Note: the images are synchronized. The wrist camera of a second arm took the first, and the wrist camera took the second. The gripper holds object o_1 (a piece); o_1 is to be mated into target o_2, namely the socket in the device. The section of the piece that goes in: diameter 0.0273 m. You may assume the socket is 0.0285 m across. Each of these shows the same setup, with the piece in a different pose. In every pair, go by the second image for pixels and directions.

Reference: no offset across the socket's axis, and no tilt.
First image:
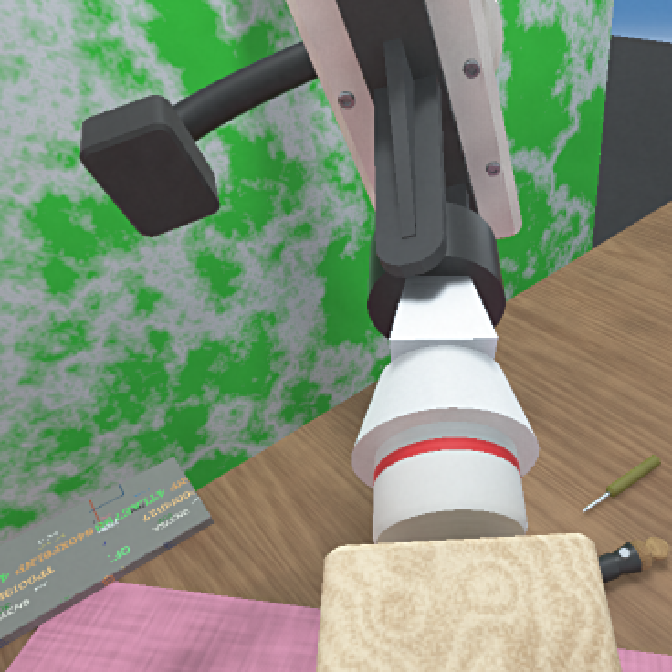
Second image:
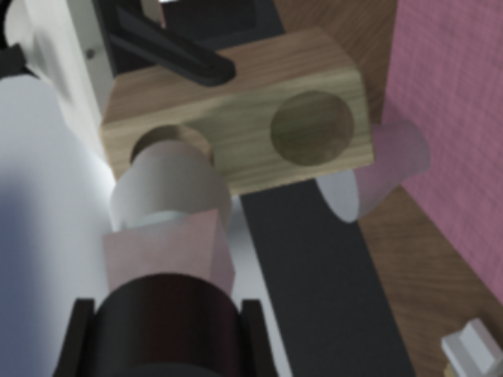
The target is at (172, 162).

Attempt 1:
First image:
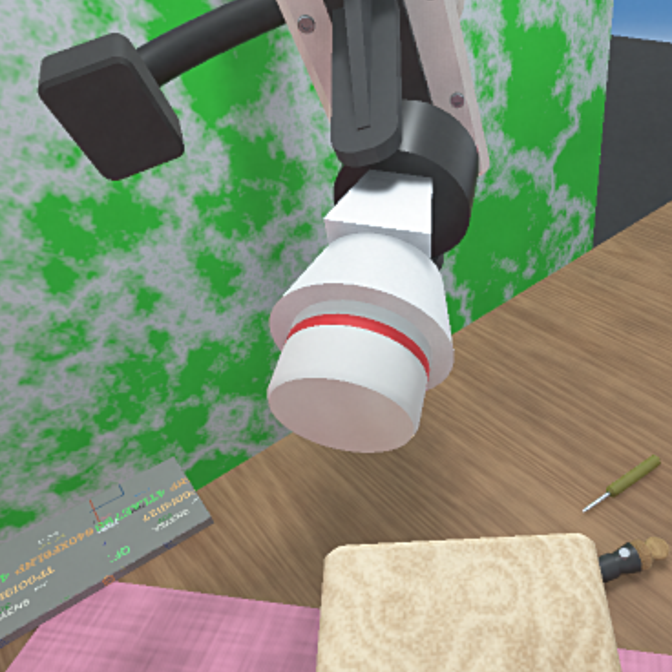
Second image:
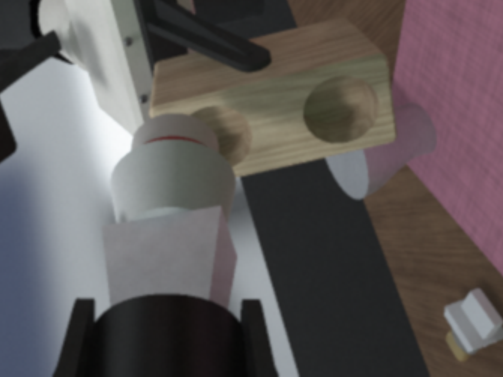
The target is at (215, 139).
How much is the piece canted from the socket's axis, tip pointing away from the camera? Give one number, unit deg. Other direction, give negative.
-12
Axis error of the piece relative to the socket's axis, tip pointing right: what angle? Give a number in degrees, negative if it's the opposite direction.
2

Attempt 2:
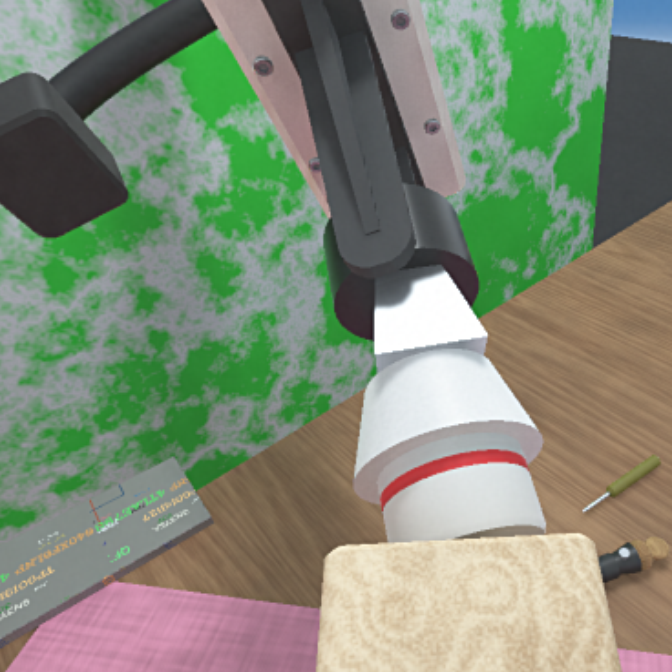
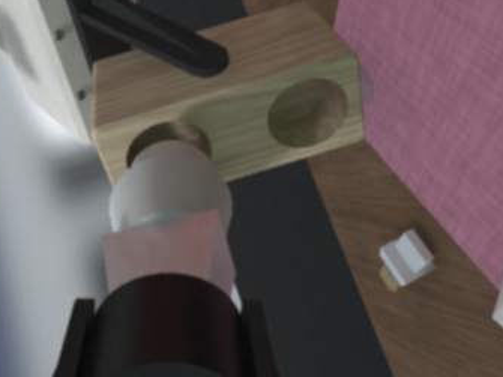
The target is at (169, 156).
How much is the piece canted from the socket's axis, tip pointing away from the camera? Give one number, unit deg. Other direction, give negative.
10
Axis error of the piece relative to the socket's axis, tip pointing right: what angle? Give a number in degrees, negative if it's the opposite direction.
7

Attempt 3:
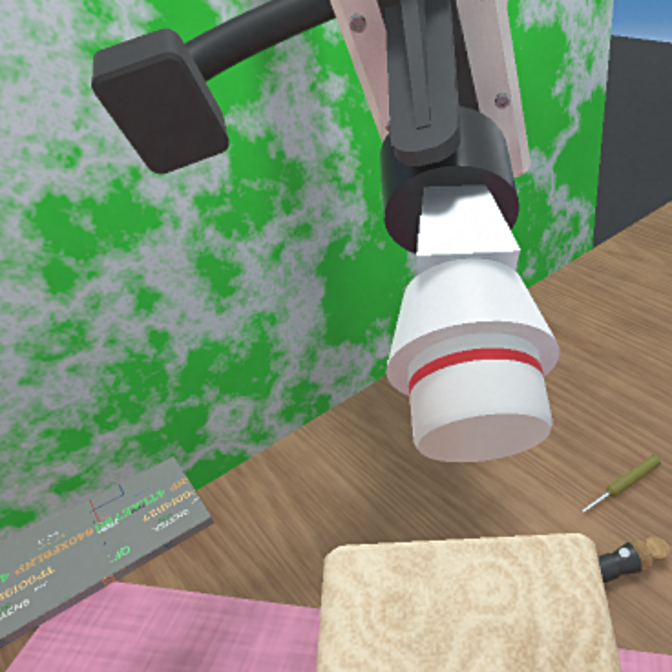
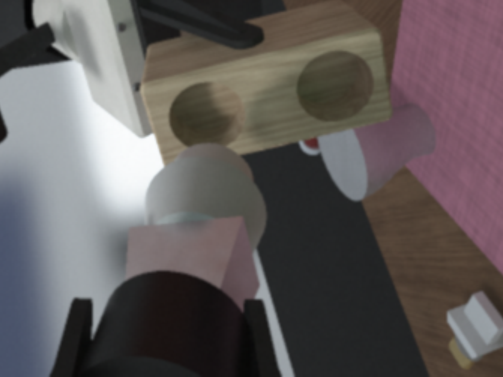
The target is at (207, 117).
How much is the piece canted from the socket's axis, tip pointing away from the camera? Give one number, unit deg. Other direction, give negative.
2
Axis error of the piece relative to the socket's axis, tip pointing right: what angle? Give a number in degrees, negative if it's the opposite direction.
11

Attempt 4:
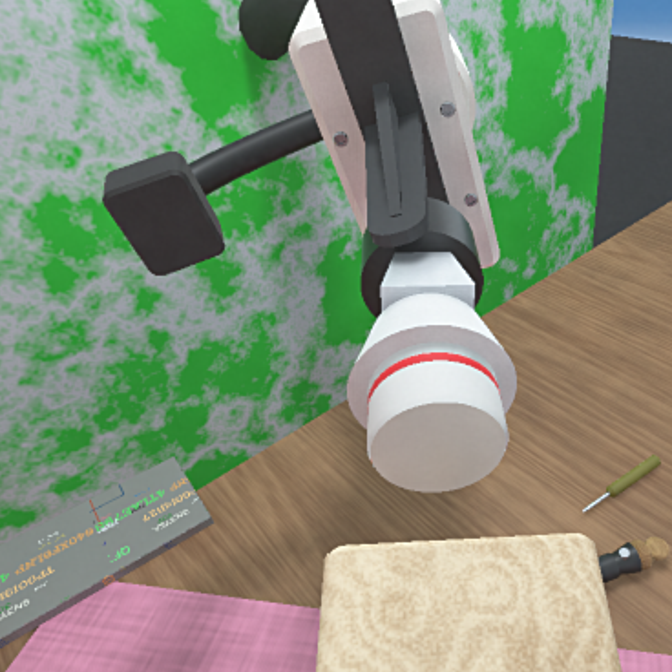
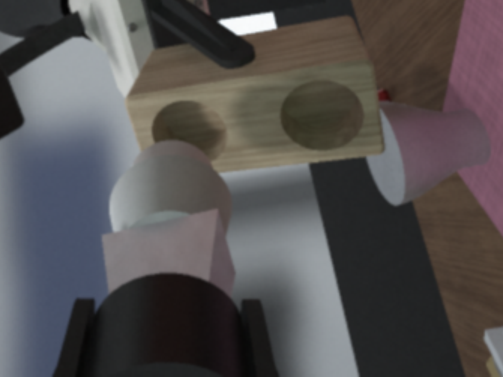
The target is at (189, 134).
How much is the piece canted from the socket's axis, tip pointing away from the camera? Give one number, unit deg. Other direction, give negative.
6
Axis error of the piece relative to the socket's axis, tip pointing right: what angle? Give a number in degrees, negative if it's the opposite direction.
-9
